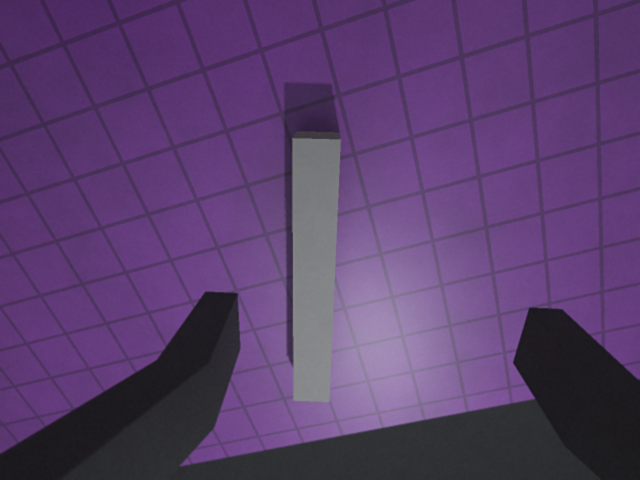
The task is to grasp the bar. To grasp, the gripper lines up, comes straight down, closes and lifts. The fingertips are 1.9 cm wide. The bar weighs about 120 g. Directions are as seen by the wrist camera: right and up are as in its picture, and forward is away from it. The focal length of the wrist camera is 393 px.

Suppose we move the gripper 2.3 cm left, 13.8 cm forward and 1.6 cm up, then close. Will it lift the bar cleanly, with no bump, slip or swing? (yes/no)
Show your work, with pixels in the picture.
Open fingertips: [247, 251] and [372, 257]
Their height above the table: 1.8 cm
Way in: clear.
The fingers overlap it by 0.8 cm from their tips.
Width at the pads: 2.6 cm
Once gripped, the pads press on it head-on.
Weight: about 120 g
Center of mass: [314, 279], 2.1 cm horizontally from the middle of where it's gripped
The pads can hold that.
Answer: yes
